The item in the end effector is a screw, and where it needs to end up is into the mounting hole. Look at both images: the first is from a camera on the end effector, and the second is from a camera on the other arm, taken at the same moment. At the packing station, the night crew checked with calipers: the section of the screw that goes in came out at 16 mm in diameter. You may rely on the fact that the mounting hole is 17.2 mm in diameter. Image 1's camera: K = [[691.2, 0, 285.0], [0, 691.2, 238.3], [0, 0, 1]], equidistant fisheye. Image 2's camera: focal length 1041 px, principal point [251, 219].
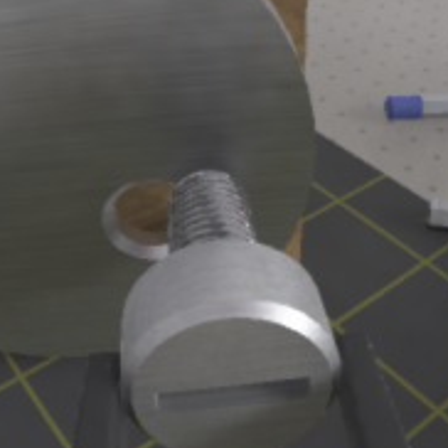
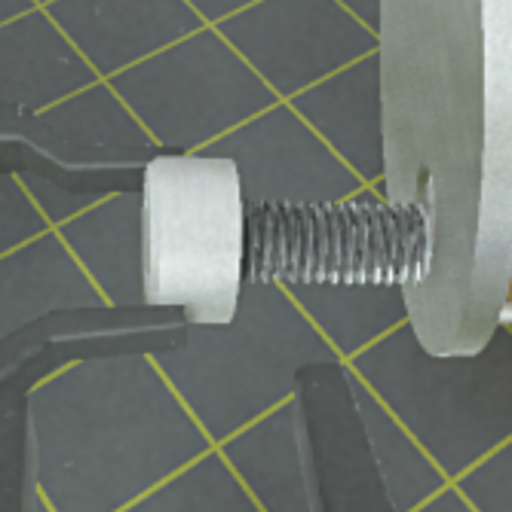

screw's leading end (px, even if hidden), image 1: [207, 204]
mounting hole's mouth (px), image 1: [153, 221]
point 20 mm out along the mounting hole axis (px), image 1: [151, 291]
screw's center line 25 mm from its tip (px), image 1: [217, 280]
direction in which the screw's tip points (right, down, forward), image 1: [-0.16, -0.54, 0.83]
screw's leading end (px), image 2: [419, 244]
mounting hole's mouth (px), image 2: [425, 212]
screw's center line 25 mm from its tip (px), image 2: [290, 242]
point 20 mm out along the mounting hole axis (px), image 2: [325, 216]
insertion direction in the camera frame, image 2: [1.00, -0.04, 0.01]
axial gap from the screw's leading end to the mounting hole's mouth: 3 mm
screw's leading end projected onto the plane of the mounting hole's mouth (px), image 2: [437, 243]
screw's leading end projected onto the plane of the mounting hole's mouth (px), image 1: [207, 194]

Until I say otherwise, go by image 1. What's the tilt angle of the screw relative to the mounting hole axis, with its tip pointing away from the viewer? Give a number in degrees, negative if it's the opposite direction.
9

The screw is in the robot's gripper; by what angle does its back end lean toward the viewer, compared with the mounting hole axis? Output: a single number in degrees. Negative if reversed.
9

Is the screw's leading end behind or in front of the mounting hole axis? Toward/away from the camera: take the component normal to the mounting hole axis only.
in front
